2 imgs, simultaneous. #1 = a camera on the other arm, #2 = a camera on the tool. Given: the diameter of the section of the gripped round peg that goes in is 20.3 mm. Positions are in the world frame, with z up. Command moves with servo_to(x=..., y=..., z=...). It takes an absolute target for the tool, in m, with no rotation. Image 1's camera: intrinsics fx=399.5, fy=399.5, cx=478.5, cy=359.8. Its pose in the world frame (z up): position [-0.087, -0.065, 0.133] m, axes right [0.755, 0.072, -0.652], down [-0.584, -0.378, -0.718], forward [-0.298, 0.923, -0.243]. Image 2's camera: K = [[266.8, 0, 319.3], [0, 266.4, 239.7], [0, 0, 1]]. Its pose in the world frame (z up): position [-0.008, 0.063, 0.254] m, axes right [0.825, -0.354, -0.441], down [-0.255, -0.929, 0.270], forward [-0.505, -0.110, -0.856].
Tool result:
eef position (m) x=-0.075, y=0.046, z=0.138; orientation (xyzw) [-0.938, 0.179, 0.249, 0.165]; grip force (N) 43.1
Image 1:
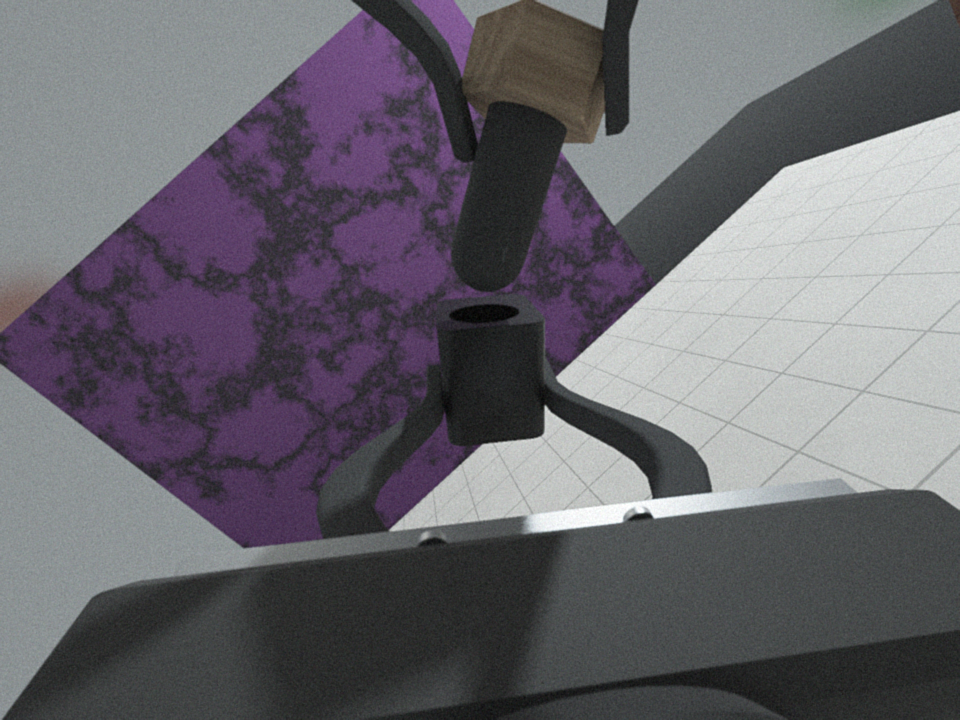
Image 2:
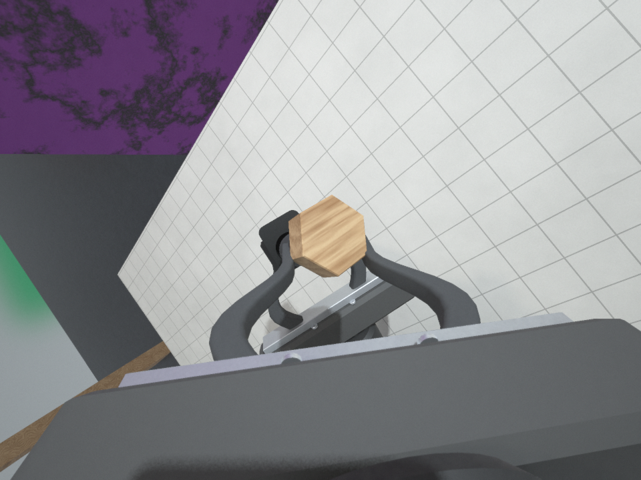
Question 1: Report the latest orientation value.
[-0.938, 0.179, 0.249, 0.165]
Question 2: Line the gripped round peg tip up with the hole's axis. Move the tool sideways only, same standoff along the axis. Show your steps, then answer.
Now at x=-0.075, y=0.046, z=0.138
Move by x=0.001, y=0.002, z=-0.001
x: -0.075 + 0.001 = -0.074
y: 0.046 + 0.002 = 0.048
z: 0.138 - 0.001 = 0.137
Answer: servo_to(x=-0.074, y=0.048, z=0.137)
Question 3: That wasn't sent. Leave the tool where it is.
servo_to(x=-0.075, y=0.046, z=0.138)
